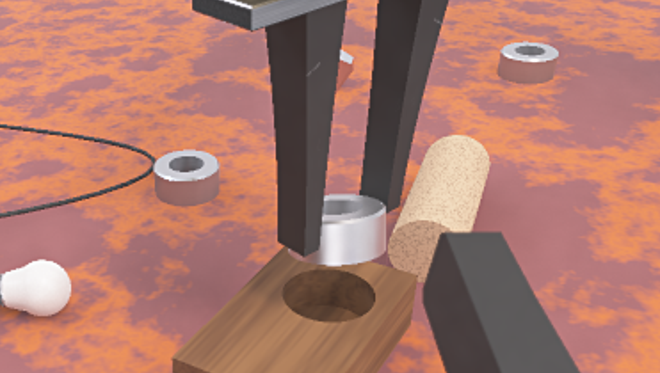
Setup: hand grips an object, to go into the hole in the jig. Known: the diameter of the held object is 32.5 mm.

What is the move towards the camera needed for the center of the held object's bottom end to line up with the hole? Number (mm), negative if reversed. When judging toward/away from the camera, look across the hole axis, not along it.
-0.4
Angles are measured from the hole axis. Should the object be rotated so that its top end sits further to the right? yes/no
yes
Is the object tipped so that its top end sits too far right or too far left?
left
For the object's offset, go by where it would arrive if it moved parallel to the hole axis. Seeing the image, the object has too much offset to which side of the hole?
The right
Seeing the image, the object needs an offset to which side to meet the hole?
The left
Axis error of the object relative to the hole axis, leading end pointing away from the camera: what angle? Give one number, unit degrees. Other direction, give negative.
-13
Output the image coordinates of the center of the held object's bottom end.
(336, 248)
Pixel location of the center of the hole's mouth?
(328, 294)
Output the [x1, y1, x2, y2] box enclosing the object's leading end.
[288, 233, 386, 265]
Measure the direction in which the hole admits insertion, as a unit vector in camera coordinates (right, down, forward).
[0.07, 0.81, 0.58]
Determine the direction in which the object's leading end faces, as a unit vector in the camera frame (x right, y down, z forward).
[0.10, 0.92, 0.38]
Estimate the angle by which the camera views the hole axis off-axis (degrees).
54
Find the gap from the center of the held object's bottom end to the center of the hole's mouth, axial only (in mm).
19.8
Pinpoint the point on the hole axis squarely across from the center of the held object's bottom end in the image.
(331, 247)
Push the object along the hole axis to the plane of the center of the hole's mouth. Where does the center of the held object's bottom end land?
(333, 295)
